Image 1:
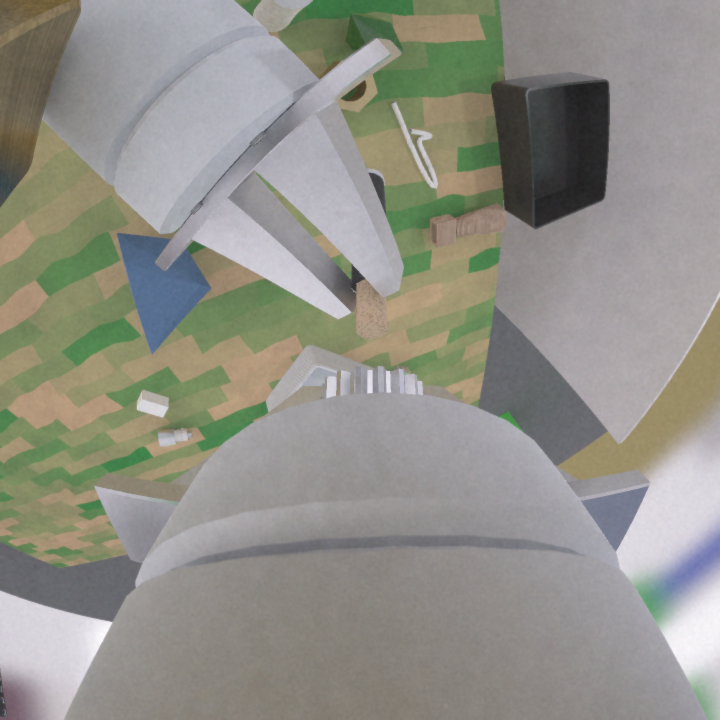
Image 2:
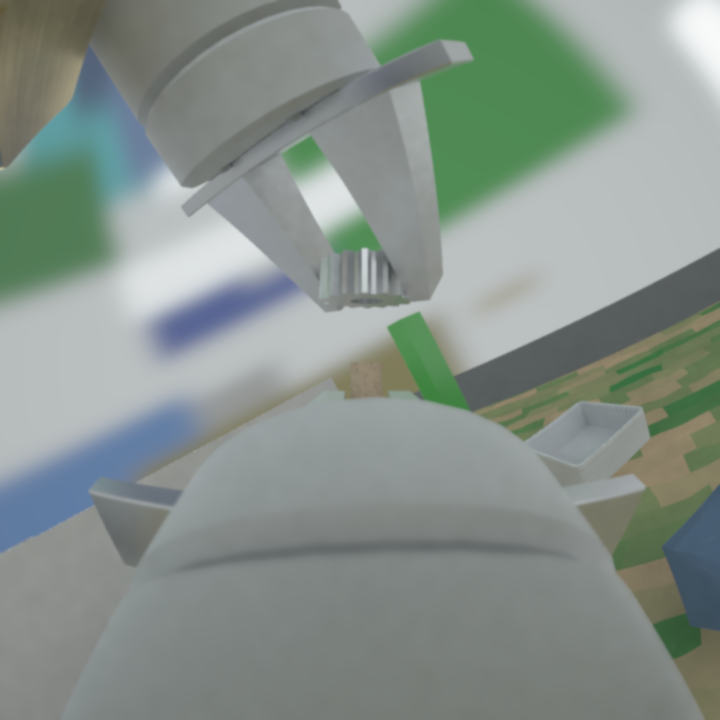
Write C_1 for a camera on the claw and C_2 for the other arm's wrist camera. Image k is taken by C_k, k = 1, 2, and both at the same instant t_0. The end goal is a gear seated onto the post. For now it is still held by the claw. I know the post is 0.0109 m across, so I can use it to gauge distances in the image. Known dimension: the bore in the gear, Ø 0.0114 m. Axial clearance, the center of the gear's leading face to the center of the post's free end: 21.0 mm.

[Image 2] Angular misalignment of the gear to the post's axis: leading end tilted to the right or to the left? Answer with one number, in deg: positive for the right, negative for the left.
0

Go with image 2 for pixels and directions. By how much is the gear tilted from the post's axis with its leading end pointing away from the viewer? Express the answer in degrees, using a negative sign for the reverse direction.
0
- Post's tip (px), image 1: (371, 331)
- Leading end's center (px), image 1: (372, 387)
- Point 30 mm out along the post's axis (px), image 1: (372, 413)
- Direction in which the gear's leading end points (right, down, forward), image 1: [0.00, -0.90, 0.43]
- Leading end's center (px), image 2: (366, 301)
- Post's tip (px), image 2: (366, 362)
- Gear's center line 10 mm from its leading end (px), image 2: (366, 273)
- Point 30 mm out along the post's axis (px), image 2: (366, 276)
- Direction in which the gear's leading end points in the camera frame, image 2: [0.00, 1.00, 0.00]
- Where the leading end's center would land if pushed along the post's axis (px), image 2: (366, 362)
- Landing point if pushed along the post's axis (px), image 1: (371, 331)
